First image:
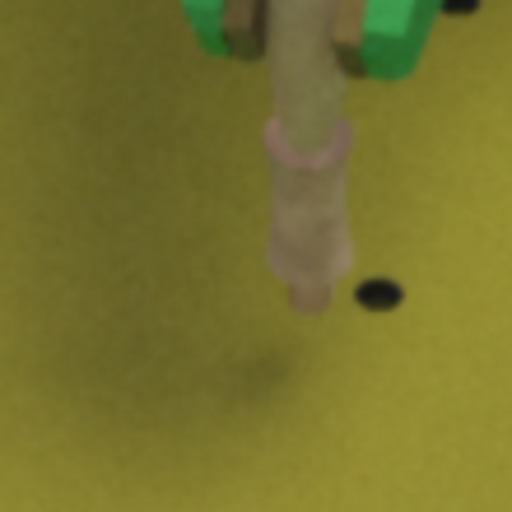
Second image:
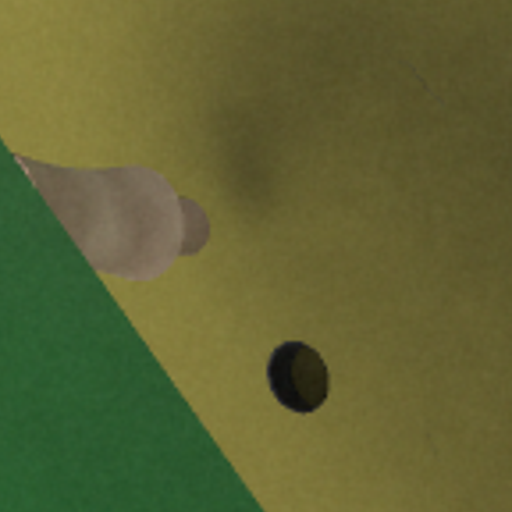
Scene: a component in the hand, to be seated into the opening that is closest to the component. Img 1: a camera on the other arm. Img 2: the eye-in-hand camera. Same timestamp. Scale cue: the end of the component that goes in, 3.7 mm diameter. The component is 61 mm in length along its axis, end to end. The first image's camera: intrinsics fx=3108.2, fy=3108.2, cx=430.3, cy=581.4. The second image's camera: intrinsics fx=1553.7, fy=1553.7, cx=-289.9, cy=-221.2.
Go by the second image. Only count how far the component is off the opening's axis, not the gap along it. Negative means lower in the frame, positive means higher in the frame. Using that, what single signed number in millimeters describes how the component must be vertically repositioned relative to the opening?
-9.2 mm
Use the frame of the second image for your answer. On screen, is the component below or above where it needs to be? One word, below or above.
above
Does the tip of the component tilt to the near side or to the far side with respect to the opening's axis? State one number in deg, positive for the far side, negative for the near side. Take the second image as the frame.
-2
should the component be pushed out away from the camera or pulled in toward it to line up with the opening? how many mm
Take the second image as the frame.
pulled in toward the camera, 2.8 mm
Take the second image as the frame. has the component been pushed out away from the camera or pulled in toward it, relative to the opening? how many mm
pushed out away from the camera, 2.8 mm
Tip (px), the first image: x=310, y=299
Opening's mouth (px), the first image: x=378, y=294
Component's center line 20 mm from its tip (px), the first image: x=307, y=123
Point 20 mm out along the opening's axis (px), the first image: x=380, y=119
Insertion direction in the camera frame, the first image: [-0.02, 0.64, 0.76]
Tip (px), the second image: x=186, y=227
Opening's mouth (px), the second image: x=297, y=376
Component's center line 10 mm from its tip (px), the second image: x=88, y=218
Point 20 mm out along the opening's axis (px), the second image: x=108, y=385
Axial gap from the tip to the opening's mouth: 6.8 mm
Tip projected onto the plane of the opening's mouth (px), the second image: x=245, y=230
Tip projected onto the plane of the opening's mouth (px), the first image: x=310, y=357
